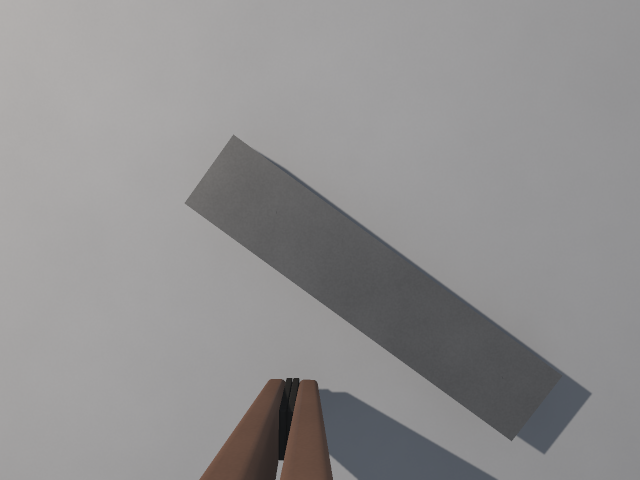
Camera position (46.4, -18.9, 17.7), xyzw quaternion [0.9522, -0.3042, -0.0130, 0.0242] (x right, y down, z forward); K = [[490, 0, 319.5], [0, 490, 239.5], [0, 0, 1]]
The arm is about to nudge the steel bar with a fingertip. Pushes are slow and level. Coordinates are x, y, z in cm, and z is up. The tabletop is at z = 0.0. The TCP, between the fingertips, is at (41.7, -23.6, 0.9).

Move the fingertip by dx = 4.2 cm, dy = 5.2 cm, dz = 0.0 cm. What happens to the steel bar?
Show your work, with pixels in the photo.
The push goes from (292, 399) to (305, 208).
In the photo, it goes mostly up.
The center of mass is at (372, 286).
The push's line passes left of the center of mass.
Pushing up, left of the center of mass, turns it clockwise.
Answer: It slides, and turns clockwise by about 25° (seen from above).
